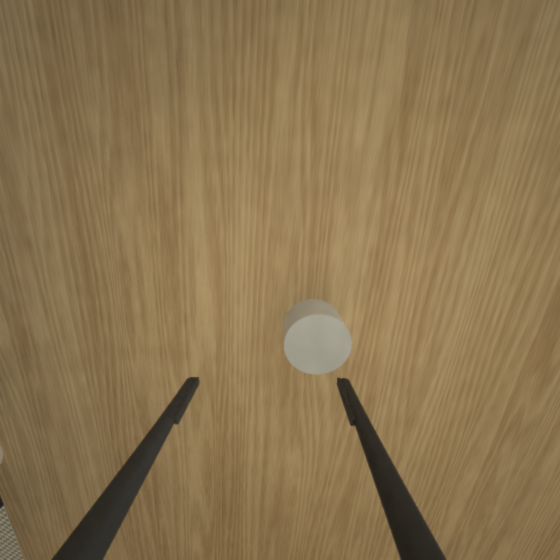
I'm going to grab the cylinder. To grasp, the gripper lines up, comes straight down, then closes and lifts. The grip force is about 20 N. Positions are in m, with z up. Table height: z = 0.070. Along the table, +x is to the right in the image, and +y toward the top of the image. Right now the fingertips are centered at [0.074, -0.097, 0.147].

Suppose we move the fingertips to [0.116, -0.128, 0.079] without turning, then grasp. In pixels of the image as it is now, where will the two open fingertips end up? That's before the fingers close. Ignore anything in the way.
[270, 358] and [360, 358]

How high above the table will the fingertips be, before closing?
0.009 m

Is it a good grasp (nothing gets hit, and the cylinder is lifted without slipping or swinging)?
No

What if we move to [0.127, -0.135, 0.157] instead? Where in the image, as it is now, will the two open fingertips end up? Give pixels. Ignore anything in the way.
[279, 440] and [417, 442]

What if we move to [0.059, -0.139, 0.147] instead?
[184, 430] and [311, 431]
